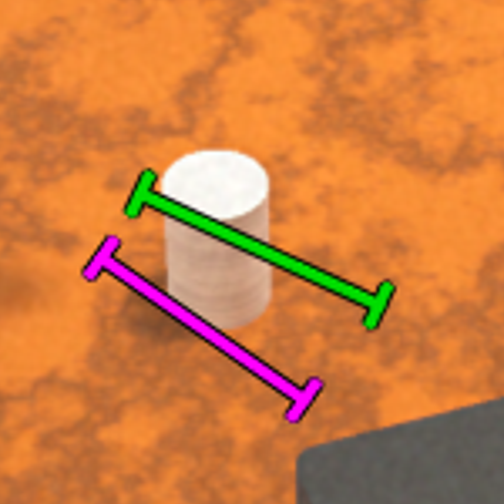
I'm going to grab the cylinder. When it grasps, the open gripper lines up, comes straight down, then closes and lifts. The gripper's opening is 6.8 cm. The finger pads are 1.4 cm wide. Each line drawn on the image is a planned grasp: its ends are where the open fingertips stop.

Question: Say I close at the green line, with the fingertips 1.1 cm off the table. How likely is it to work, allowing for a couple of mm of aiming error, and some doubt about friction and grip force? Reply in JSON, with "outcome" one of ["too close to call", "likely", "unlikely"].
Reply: {"outcome": "likely"}
